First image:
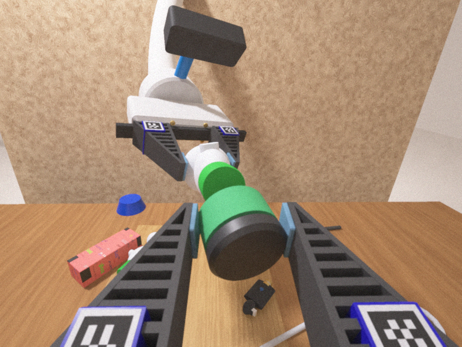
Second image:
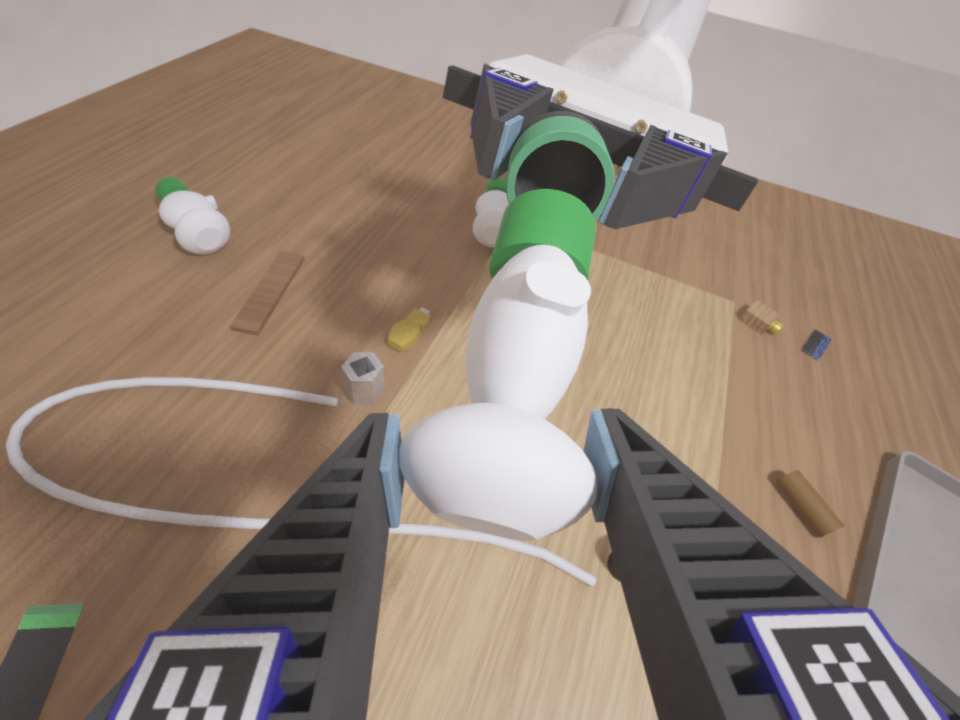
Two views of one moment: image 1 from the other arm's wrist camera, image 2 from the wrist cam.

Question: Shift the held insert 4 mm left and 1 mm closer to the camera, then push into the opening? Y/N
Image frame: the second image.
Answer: No. That move goes the wrong way. Swing the held insert's tail end 12° right and 22° closer to the camera, pivoting on its tip. Shift the held insert 4 mm right and 1 mm closer to the camera. Then slide it straight in.

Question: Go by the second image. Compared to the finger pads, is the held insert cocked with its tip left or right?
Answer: right
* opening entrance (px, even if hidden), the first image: (231, 213)
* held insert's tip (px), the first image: (224, 188)
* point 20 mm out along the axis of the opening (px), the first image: (220, 187)
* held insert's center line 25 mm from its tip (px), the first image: (216, 179)
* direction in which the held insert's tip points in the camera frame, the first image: [0.24, 0.16, -0.96]
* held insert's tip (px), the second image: (548, 223)
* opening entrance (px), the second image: (559, 187)
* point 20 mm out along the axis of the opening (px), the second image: (562, 214)
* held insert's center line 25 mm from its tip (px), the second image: (532, 299)
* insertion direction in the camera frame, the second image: [0.10, -0.64, 0.77]
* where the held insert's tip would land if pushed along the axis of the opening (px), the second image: (547, 192)
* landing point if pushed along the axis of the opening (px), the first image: (237, 216)
